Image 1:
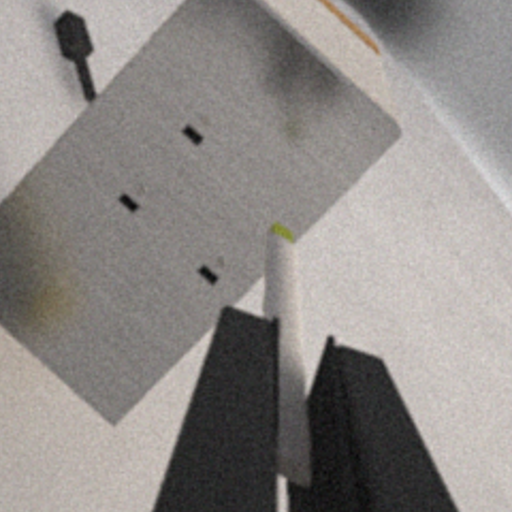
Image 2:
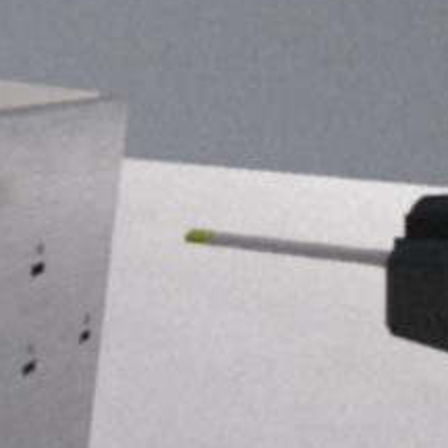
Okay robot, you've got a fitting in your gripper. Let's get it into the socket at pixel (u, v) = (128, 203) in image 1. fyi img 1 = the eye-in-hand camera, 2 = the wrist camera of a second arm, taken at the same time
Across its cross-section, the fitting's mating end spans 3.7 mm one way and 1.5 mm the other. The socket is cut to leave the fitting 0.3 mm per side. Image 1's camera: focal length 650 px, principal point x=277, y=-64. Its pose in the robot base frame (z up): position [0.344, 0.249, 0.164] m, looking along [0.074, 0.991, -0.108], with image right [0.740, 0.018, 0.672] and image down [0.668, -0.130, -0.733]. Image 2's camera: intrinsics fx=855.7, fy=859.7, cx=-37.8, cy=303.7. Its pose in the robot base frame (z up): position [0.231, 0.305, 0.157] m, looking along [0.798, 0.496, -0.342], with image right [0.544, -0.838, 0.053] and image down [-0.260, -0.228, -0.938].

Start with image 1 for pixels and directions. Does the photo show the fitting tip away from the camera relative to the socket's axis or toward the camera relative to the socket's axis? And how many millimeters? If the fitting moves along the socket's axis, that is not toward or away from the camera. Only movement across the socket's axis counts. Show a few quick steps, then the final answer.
Image 1: tip at x=281, y=229, socket at x=128, y=203
Image 2: tip at x=188, y=235, socket at x=29, y=368
Let g be the gap along the axis, d the offset away from image 1's camera, and s the offset to the right in image 1
s ≈ 28.5 mm
In image 1 it looks -8.4 mm out along the axis: 0.52 g + 0.84 d - 0.16 s = -8.4
In image 2 it looks 20.4 mm out along the axis: 0.89 g + 0.35 d + 0.3 s = 20.4
Solving: g = 20.0 mm, d = -16.9 mm
So: toward, 16.9 mm
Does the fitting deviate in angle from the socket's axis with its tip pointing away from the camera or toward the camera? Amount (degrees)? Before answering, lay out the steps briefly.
If it were straight, the fitting would be seen about 30° from end-on
It's seen about 26° from end-on
Its back end leans 30 - 26 = 4° toward the camera, so its tip points away from the camera
So: away, 4°
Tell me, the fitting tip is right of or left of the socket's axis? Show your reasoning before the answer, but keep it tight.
Tip at x=281, y=229, socket at x=128, y=203
Gap along the axis ≈ 20.4 mm
Pushed straight in, it lands at x=287, y=175
Its miss has a component of 139.9 px right
Scale that way ≈ 4.91 px/mm
Offset = 139.9 / 4.91 = 28.5 mm
So: right
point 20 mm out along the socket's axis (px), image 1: x=95, y=259
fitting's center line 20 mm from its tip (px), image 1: x=282, y=298
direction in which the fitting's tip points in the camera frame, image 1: [0.00, -0.03, 1.00]
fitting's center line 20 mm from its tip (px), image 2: x=297, y=248
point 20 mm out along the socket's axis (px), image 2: x=122, y=399
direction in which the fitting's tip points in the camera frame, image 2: [-0.81, -0.16, 0.57]
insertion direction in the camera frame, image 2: [-0.80, -0.24, 0.54]
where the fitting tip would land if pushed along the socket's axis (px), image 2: x=92, y=214
